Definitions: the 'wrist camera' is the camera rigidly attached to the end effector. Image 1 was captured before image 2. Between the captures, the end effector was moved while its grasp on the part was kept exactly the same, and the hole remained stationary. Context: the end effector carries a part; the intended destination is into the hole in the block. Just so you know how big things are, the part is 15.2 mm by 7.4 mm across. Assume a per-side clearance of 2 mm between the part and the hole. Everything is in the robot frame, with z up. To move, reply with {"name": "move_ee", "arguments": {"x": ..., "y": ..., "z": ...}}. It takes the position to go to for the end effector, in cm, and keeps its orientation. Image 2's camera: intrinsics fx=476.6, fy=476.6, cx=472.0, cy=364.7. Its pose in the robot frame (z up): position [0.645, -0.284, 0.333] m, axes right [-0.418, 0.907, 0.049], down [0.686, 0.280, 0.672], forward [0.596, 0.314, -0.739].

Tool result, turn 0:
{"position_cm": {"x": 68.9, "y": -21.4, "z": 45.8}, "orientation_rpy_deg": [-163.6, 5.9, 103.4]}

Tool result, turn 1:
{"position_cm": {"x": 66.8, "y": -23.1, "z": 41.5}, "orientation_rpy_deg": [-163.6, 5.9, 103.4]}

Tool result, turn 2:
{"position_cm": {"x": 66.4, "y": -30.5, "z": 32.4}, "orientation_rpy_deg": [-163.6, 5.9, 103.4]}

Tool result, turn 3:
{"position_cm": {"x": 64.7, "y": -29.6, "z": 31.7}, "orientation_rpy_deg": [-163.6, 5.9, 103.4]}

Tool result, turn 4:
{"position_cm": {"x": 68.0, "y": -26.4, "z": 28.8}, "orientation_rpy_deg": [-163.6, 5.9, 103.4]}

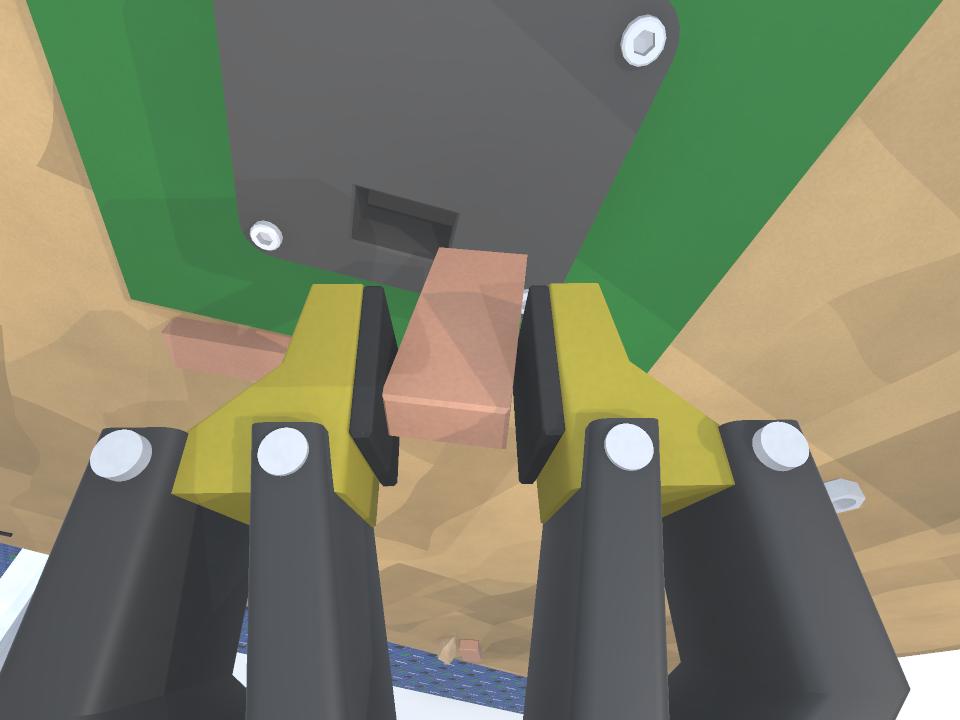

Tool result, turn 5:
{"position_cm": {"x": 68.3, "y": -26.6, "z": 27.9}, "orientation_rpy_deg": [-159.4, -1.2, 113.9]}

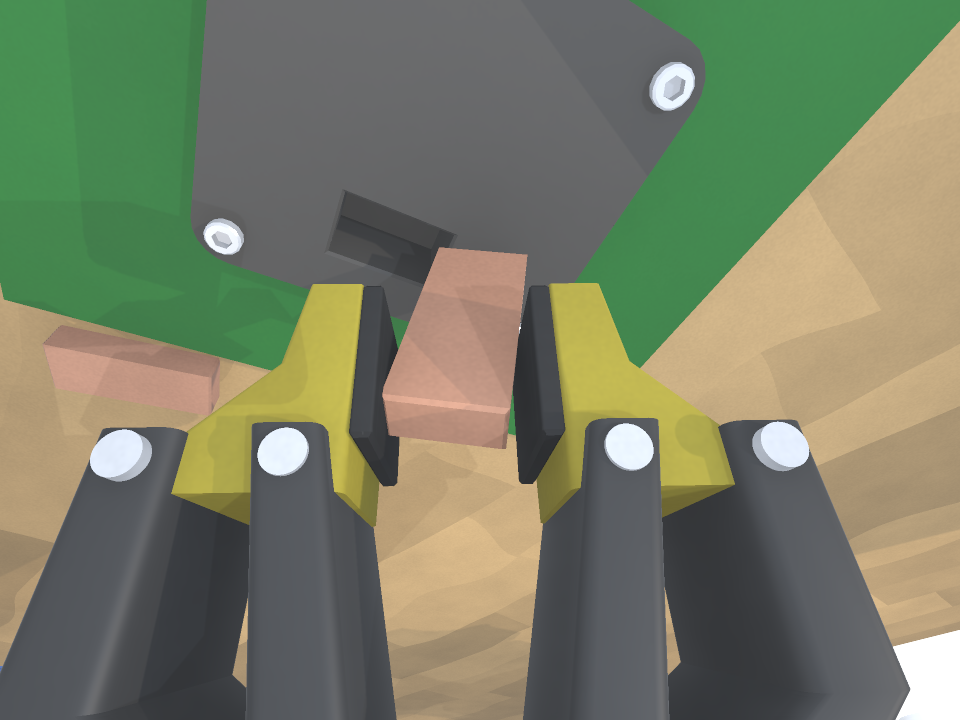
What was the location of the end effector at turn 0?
{"x": 68.9, "y": -21.4, "z": 45.8}
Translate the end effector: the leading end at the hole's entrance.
{"name": "move_ee", "arguments": {"x": 68.7, "y": -28.2, "z": 27.6}}
